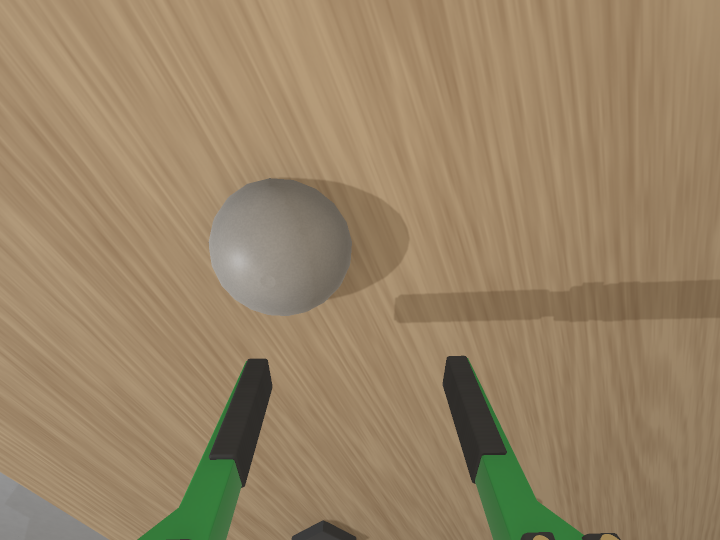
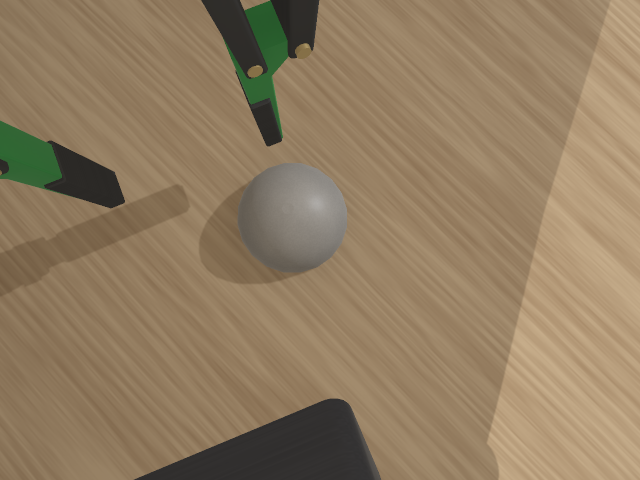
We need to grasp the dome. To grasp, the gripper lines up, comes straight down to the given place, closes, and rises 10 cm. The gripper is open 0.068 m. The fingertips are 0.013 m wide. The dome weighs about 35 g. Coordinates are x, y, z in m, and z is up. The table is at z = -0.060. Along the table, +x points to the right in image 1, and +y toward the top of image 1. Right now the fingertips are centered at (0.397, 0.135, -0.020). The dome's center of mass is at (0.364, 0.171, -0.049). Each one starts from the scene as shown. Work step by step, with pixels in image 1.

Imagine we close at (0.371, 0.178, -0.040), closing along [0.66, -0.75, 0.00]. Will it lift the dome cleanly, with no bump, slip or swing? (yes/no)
Open fingertips: (216, 184) and (349, 306)
Their height above the table: 0.020 m
Way in: clear.
The fingers overlap it by 0.010 m from their tips.
They meet a corner or a slope.
That's too steep for friction to hold.
Answer: no

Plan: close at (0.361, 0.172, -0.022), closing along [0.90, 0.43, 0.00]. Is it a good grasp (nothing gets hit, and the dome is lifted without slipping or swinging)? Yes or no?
Open fingertips: (173, 324) and (341, 250)
Their height above the table: 0.038 m
Way in: clear.
Between the pads: nothing. They close 0.008 m short of it.
Answer: No
